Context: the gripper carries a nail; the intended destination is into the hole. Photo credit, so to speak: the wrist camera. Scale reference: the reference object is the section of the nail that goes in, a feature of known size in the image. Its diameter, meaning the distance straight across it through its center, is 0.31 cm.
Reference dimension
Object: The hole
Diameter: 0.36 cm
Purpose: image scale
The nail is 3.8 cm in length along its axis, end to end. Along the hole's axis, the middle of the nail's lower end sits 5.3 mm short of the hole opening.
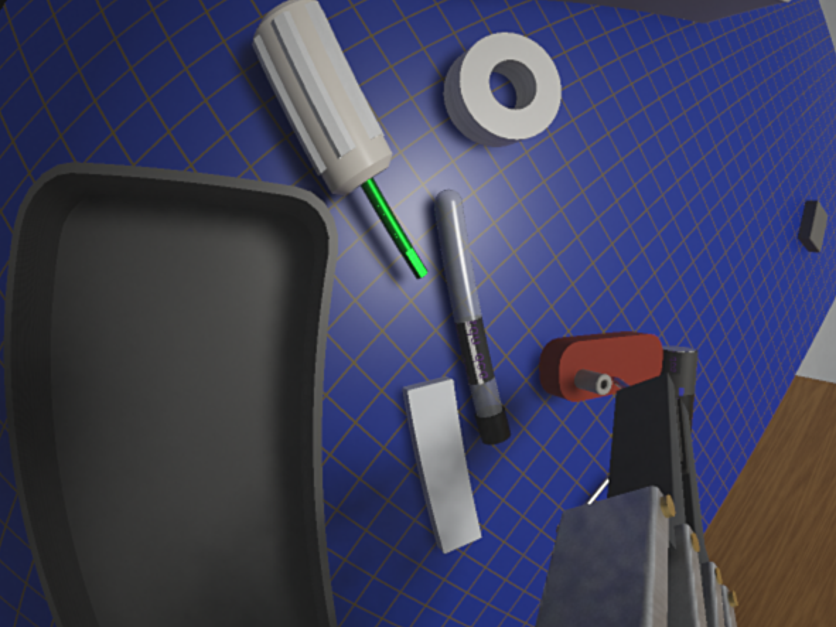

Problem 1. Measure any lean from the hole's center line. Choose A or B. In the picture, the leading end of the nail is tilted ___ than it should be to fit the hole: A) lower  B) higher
B
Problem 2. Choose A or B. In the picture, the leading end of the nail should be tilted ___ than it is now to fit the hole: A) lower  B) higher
A
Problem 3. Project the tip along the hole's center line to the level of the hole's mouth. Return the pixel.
(601, 374)
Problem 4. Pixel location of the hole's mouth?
(604, 384)
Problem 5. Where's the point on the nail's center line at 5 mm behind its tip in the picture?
(617, 381)
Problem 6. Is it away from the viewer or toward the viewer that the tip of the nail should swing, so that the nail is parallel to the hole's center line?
Toward
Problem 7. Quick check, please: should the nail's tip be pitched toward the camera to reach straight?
Yes
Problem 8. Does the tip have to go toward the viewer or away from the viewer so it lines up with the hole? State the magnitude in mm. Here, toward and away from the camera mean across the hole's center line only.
2.8 mm away
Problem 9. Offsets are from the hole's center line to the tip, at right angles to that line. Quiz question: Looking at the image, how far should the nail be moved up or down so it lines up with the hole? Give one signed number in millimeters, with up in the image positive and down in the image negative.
-3.7 mm
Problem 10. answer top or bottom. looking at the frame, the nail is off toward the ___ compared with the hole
top
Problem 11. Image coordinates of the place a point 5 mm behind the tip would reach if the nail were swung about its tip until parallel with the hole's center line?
(620, 379)
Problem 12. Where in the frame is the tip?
(611, 376)
